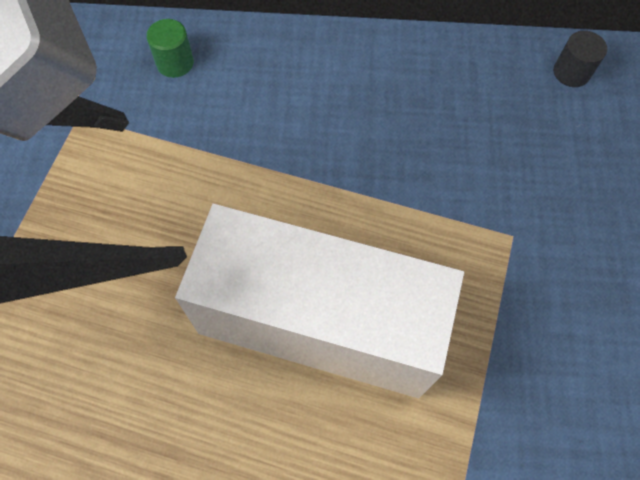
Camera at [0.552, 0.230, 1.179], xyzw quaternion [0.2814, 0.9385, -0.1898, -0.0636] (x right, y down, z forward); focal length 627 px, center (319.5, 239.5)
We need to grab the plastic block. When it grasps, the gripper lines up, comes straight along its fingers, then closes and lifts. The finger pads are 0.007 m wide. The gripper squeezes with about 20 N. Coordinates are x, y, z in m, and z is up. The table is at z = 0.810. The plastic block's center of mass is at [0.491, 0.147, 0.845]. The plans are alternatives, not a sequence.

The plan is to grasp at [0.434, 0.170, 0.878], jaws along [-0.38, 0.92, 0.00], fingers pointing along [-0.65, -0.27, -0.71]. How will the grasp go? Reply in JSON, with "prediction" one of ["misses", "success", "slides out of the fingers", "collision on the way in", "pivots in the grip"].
{"prediction": "slides out of the fingers"}

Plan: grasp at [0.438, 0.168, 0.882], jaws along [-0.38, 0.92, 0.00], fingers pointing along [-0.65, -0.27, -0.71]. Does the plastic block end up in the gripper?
No.

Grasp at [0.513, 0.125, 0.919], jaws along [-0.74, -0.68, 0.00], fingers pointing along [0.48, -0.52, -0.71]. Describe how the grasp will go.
The fingers miss it, and close on air.

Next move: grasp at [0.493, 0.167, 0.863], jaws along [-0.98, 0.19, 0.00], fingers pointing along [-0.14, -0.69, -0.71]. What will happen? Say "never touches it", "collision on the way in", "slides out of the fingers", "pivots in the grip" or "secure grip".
collision on the way in

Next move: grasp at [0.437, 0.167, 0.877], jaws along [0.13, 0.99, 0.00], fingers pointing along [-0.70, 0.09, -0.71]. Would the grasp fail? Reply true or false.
true

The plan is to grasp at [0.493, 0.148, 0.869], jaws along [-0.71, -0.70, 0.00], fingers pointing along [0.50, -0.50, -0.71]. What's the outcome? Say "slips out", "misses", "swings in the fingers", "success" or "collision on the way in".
success
